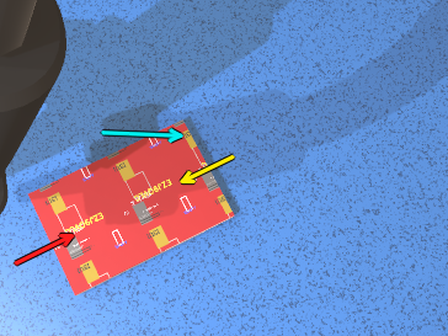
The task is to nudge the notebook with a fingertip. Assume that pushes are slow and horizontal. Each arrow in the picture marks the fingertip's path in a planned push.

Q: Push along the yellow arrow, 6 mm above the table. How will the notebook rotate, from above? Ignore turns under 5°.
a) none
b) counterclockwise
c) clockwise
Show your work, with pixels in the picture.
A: The push goes from (232, 157) to (182, 181).
In the picture, it goes mostly left.
The center of mass is at (131, 206).
The push's line passes through the center of mass.
Pushing left, through the center of mass, slides it with almost no turn.
Answer: a
